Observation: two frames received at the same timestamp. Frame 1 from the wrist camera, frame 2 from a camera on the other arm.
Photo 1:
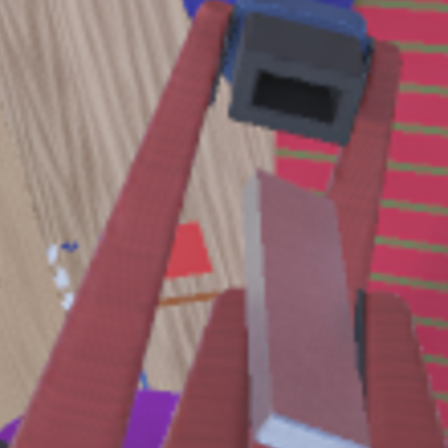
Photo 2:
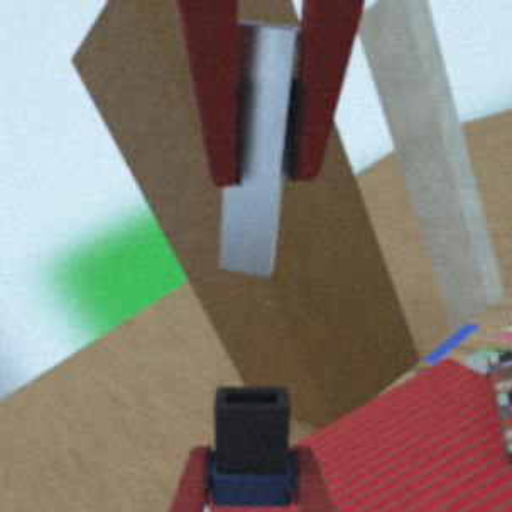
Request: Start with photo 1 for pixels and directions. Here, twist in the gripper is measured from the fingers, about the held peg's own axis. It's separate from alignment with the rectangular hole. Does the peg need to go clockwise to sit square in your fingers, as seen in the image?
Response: No
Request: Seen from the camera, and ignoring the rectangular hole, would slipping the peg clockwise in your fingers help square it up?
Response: No
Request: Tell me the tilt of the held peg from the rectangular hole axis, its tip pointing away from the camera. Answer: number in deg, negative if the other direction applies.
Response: -9
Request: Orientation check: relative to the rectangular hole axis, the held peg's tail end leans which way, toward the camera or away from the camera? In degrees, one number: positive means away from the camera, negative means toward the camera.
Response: +9
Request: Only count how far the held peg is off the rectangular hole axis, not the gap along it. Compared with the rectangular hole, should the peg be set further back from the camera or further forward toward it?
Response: Further forward
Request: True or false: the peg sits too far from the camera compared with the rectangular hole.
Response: True
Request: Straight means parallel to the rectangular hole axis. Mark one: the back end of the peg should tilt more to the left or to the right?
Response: left
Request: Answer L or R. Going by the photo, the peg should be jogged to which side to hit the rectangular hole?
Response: R
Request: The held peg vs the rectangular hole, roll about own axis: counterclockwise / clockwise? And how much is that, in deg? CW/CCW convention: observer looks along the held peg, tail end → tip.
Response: 15° clockwise
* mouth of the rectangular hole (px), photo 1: (297, 99)
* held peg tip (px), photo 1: (288, 195)
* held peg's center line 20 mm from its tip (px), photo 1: (298, 298)
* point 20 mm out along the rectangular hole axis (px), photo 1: (299, 154)
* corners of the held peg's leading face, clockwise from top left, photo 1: (256, 165), (334, 200), (318, 223), (241, 190)
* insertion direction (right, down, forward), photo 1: [-0.02, -0.41, 0.91]
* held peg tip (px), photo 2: (246, 270)
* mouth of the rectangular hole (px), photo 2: (252, 396)
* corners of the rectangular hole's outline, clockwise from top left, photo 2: (227, 391), (276, 391), (277, 401), (226, 401)
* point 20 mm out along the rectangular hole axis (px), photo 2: (252, 315)
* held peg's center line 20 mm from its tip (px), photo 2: (254, 169)
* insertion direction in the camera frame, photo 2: [0.00, 0.88, 0.48]
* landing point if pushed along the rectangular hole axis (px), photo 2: (246, 399)
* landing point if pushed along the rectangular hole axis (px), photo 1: (286, 105)
